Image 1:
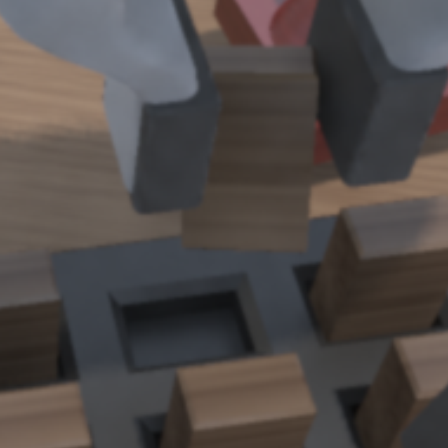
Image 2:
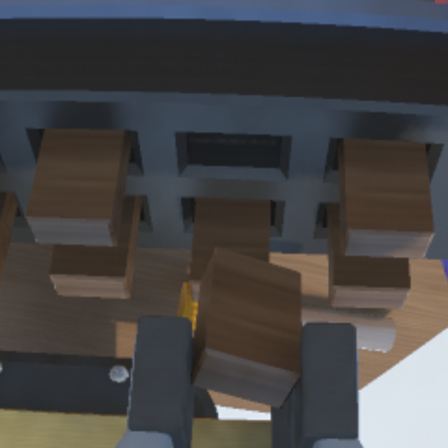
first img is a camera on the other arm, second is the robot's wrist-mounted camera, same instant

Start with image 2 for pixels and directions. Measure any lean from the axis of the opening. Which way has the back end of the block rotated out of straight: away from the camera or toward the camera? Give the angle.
Toward the camera, 21.2°
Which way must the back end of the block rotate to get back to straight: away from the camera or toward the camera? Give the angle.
Away from the camera, 21.2°
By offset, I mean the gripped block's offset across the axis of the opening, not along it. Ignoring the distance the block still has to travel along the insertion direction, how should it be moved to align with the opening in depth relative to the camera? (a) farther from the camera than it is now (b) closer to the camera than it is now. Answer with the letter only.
b
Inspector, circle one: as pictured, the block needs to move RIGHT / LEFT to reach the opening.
Left
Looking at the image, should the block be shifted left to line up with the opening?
Yes
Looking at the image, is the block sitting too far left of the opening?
No
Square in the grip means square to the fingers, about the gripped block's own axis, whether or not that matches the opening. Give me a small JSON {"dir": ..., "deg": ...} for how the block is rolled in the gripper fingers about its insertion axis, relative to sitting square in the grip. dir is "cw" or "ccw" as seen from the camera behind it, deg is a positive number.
{"dir": "cw", "deg": 18.3}
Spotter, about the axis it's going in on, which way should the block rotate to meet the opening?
Counterclockwise
